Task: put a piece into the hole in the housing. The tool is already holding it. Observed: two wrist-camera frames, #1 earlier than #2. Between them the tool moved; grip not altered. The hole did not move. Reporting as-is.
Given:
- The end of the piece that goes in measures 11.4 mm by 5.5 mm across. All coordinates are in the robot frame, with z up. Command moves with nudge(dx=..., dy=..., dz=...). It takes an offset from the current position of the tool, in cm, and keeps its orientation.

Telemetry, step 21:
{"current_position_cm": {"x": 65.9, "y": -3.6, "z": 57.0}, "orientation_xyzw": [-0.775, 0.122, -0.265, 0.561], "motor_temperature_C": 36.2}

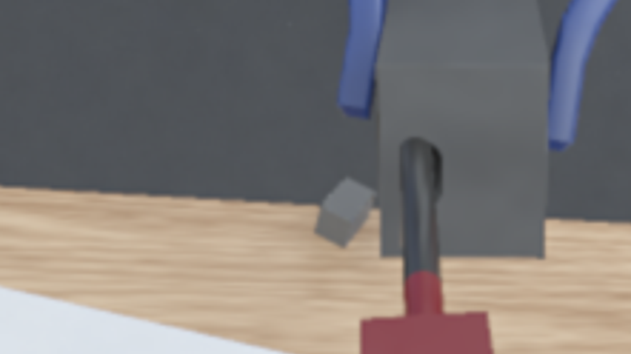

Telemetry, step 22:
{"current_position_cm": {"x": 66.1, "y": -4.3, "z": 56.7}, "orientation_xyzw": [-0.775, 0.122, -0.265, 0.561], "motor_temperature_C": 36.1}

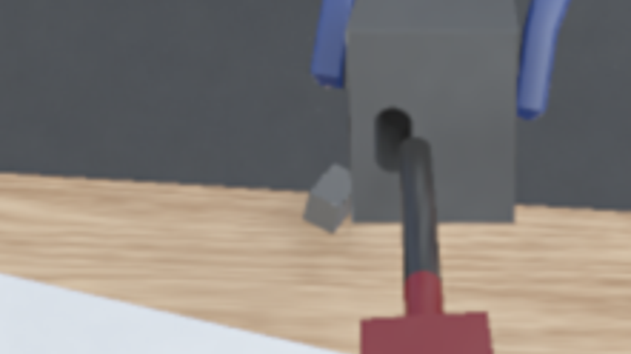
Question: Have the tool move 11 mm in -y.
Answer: nudge(dx=0.0, dy=-1.1, dz=0.0)
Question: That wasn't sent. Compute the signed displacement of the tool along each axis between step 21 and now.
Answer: {"x": 0.2, "y": -0.7, "z": -0.3}
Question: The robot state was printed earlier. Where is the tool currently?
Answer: {"x": 66.1, "y": -4.3, "z": 56.7}
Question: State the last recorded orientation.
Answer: [-0.775, 0.122, -0.265, 0.561]
